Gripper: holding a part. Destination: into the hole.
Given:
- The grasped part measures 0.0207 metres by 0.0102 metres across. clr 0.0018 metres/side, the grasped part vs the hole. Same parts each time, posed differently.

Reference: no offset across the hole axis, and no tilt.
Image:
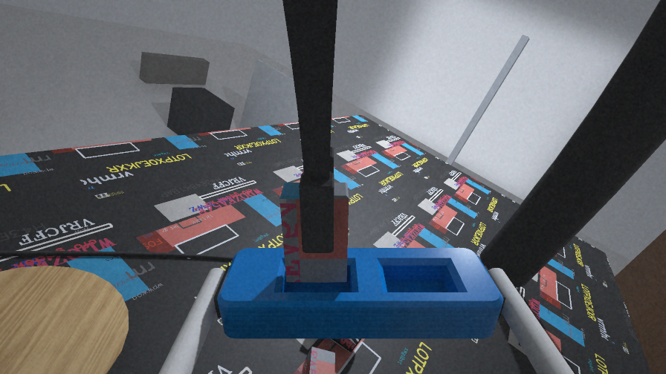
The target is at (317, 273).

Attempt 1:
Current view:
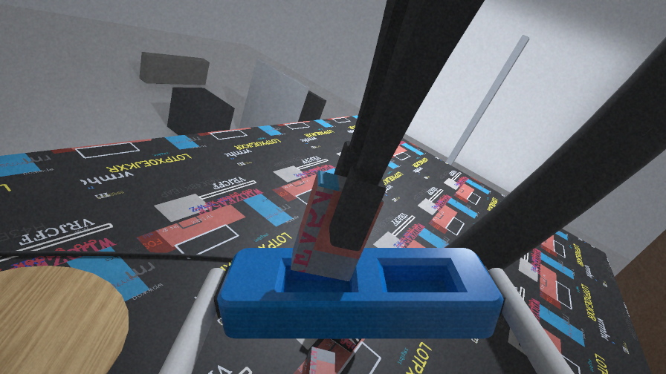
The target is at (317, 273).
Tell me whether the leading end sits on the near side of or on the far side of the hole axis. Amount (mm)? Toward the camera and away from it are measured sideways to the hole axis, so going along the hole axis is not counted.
near side, 0.3 mm
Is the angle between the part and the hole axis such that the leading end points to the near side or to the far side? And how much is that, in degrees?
far side, 1°
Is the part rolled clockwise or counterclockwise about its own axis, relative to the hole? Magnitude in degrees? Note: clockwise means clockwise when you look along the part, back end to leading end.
counterclockwise, 3°
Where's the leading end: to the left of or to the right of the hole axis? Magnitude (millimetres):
right, 0.9 mm
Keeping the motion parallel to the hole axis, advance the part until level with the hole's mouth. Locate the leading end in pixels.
(319, 274)
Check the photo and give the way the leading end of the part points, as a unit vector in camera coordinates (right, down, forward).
[-0.30, 0.85, 0.43]
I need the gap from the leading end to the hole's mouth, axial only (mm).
3.3 mm

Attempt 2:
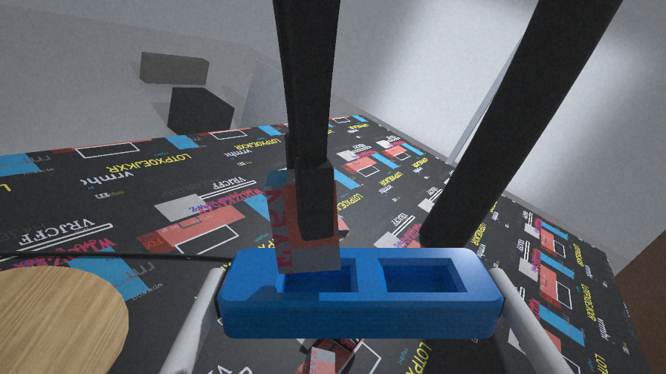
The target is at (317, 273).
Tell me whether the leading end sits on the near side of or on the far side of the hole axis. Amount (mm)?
near side, 0.7 mm
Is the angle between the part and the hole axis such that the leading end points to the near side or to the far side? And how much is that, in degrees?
near side, 1°
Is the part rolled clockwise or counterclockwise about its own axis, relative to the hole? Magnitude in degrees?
counterclockwise, 3°
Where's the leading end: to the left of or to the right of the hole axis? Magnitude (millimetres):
left, 2.3 mm
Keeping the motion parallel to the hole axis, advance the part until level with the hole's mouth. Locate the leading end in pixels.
(310, 275)
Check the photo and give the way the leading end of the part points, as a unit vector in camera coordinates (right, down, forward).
[0.06, 0.90, 0.44]
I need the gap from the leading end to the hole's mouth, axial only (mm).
5.3 mm

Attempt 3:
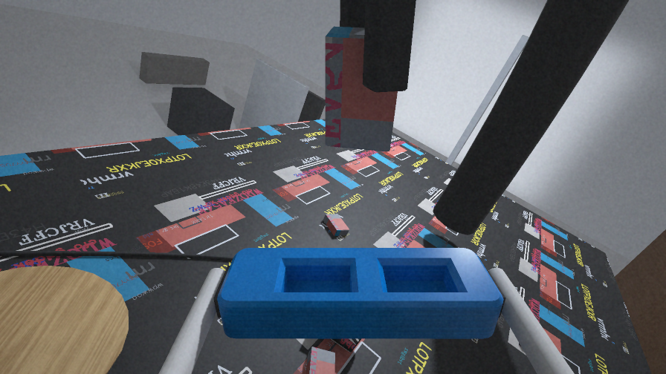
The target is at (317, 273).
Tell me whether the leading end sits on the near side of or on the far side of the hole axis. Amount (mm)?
far side, 13.6 mm
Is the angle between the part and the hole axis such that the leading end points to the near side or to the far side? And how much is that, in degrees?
far side, 10°
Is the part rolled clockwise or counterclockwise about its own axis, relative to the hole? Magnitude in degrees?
clockwise, 9°
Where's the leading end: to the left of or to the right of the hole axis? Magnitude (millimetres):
right, 14.0 mm
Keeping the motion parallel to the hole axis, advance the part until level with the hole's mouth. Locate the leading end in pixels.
(354, 250)
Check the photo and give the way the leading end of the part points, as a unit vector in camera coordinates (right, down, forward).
[-0.01, 0.80, 0.60]
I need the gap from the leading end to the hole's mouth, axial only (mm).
44.8 mm

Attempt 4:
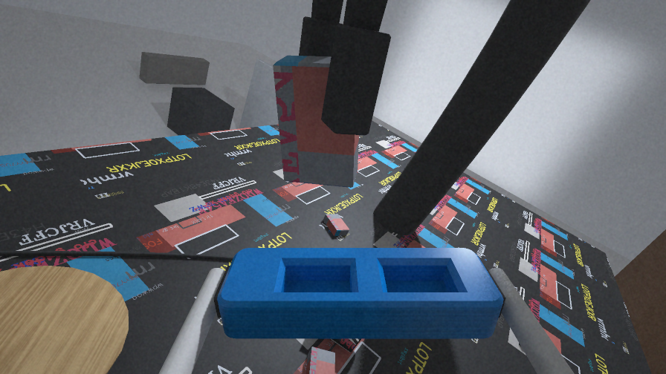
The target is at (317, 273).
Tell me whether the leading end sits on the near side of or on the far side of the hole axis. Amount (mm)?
near side, 0.1 mm
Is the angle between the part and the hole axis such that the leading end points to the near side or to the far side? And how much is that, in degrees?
far side, 4°
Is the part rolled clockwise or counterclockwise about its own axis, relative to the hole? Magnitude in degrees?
clockwise, 11°
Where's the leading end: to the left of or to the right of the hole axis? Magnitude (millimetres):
right, 2.2 mm
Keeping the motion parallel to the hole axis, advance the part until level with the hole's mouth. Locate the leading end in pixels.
(323, 273)
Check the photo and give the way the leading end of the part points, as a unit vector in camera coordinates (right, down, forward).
[0.01, 0.85, 0.52]
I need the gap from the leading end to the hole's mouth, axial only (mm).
38.3 mm

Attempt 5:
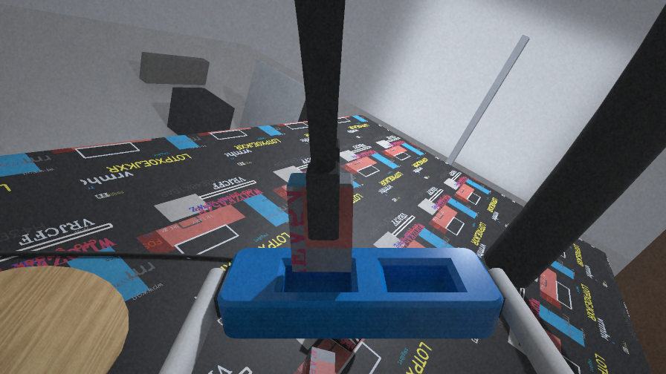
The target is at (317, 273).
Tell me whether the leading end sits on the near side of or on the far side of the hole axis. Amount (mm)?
far side, 3.0 mm
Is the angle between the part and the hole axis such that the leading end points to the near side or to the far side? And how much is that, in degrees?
near side, 2°
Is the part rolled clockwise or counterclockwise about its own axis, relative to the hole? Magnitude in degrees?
clockwise, 1°
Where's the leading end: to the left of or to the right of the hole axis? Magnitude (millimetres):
right, 2.0 mm
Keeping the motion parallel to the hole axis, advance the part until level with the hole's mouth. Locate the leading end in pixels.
(322, 267)
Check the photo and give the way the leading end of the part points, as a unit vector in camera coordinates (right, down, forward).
[0.00, 0.91, 0.42]
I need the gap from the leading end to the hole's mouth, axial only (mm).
1.8 mm

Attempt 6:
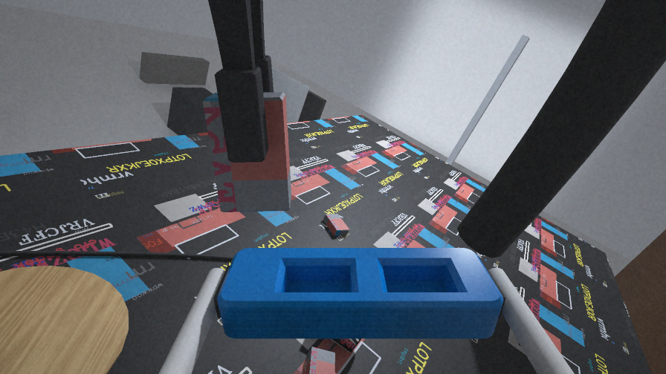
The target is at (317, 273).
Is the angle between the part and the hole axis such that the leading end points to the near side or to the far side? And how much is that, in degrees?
near side, 2°
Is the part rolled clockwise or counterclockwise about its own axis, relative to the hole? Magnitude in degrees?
counterclockwise, 3°
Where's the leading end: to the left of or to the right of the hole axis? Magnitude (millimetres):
left, 18.0 mm
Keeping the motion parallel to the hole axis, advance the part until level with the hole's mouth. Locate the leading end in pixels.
(266, 274)
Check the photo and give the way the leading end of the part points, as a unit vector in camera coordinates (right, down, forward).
[0.00, 0.91, 0.42]
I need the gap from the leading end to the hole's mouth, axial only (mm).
28.6 mm

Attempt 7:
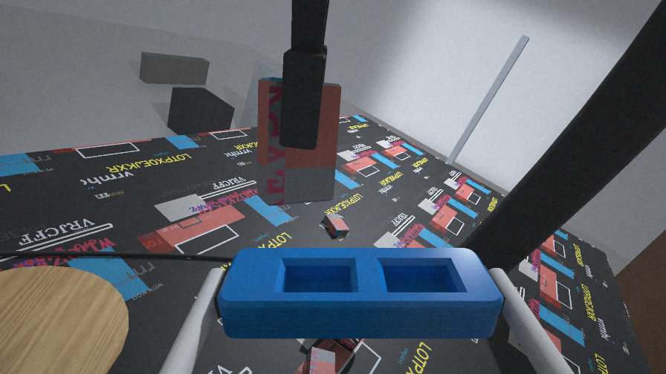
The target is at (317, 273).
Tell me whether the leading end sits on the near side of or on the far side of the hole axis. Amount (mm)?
near side, 3.4 mm
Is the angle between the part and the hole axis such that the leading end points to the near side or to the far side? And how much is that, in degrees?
near side, 12°
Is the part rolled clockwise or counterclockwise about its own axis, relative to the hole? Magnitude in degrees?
counterclockwise, 27°
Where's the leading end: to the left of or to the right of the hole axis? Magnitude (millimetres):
left, 6.2 mm
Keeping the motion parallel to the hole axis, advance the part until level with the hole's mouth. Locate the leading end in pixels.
(300, 281)
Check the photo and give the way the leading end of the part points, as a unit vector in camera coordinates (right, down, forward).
[-0.07, 0.97, 0.25]
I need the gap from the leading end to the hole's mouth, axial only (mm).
32.9 mm
